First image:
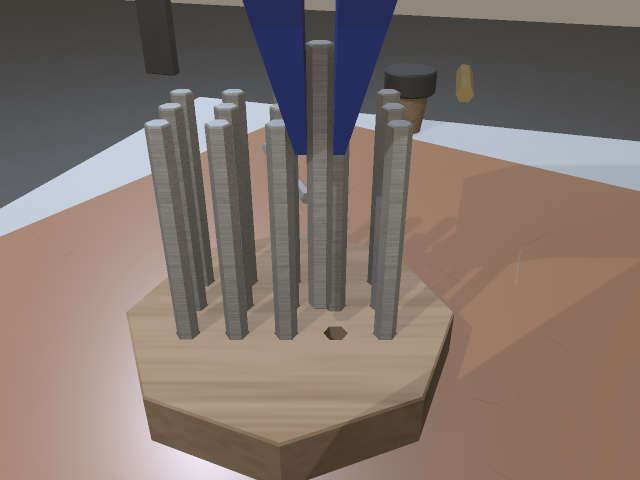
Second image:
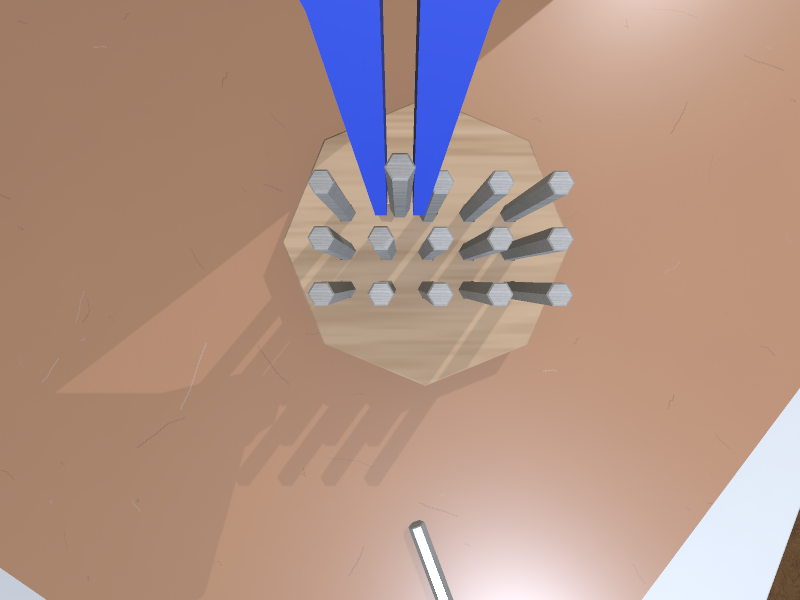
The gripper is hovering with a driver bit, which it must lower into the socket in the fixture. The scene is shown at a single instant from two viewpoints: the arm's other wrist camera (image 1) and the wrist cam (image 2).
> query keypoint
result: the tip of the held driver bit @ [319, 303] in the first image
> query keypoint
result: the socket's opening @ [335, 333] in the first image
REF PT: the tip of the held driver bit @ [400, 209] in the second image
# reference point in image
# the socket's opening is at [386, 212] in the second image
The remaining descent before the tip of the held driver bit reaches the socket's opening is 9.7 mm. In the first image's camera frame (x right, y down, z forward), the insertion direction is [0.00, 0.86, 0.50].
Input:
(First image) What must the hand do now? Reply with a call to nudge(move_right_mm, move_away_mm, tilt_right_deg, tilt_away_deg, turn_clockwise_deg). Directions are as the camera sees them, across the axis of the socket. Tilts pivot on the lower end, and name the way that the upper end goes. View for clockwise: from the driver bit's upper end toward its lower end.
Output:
nudge(4.1, 0.0, 0, 0, 0)
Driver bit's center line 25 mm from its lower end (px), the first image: [319, 217]
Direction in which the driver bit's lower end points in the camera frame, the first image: [0.00, 0.86, 0.50]
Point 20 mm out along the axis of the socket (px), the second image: [385, 204]
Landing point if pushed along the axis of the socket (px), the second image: [400, 212]
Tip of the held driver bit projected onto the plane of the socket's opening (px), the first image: [319, 333]
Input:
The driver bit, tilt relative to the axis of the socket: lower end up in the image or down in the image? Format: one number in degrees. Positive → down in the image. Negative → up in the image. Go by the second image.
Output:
0.0
